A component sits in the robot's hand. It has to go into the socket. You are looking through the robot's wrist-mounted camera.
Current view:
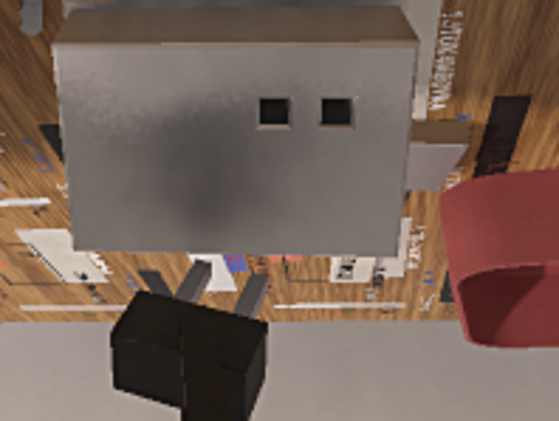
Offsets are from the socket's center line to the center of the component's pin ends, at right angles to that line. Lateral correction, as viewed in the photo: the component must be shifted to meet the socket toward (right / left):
Right
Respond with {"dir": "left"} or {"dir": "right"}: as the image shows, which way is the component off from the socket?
{"dir": "left"}
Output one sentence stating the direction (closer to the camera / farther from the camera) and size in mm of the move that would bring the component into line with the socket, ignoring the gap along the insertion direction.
Move it 31.9 mm closer to the camera.
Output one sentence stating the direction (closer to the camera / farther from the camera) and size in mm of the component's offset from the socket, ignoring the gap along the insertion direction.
The component is 31.9 mm farther from the camera.
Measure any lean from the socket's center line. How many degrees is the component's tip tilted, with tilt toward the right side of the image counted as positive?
17.4°
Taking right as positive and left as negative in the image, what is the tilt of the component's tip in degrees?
17.4°
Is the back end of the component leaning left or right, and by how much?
Left, 17.4°
